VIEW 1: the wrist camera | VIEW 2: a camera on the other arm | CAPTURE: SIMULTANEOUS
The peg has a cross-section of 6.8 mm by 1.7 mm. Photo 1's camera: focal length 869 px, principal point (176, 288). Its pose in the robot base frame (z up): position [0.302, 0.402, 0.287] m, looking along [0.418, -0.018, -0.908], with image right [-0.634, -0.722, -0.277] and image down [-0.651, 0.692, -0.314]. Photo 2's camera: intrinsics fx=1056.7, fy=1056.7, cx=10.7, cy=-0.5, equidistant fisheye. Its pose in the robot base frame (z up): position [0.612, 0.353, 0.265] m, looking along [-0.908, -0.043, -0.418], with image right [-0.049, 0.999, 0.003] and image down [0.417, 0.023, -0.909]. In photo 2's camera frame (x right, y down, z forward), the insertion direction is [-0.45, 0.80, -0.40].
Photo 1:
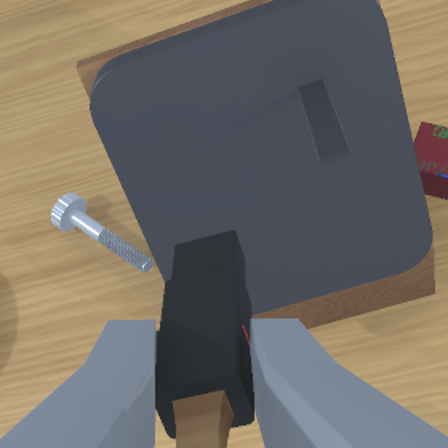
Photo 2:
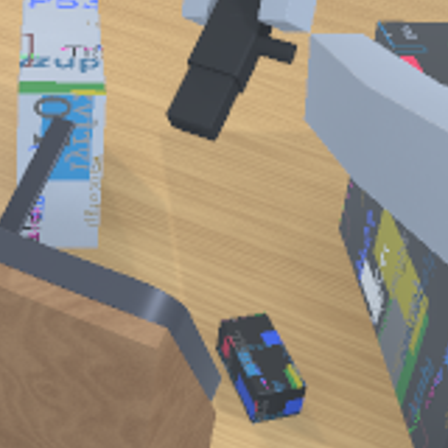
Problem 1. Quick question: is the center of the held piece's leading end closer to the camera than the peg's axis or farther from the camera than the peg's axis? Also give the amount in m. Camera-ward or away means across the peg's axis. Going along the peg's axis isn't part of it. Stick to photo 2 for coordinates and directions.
Closer, 0.0056 m
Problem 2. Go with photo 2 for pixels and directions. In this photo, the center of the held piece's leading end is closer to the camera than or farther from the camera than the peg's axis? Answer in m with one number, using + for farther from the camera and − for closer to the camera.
-0.0056
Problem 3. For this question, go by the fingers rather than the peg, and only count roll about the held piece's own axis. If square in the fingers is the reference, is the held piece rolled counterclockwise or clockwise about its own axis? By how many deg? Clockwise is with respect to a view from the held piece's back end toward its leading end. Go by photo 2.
Counterclockwise, 18°
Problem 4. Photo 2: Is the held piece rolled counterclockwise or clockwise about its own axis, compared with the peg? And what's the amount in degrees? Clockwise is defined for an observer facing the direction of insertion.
Clockwise, 1°
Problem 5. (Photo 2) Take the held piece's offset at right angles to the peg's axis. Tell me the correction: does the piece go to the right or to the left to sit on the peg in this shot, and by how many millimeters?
To the left, 30.4 millimeters
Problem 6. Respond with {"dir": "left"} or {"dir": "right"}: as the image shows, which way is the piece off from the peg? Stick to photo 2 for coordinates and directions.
{"dir": "right"}
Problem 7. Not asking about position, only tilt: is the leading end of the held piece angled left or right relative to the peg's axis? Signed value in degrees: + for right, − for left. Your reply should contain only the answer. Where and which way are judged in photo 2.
-1
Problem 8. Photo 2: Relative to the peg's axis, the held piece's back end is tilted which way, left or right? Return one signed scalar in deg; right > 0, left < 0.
+1
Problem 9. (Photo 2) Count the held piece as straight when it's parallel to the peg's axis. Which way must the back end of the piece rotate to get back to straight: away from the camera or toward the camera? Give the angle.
Away from the camera, 4°
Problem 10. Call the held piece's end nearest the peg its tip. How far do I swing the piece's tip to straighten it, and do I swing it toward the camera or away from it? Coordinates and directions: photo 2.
4°, toward the camera
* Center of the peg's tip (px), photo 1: (335, 157)
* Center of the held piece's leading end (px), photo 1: (210, 252)
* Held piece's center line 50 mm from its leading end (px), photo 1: (202, 413)
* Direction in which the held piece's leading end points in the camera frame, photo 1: [0.06, -0.55, 0.83]
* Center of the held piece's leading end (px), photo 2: (190, 128)
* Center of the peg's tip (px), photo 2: (65, 120)
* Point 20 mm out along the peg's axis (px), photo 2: (97, 57)
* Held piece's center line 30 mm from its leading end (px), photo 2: (236, 33)
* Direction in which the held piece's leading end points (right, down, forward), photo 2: [-0.47, 0.81, -0.34]
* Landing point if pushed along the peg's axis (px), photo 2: (173, 164)
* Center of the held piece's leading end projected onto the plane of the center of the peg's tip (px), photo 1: (208, 225)
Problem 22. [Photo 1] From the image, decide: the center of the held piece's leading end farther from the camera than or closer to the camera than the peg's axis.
Farther
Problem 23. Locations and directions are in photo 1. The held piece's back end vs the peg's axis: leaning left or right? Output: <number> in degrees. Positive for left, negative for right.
+3
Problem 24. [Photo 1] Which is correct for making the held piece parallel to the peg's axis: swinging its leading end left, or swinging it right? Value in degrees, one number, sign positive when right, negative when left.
-3
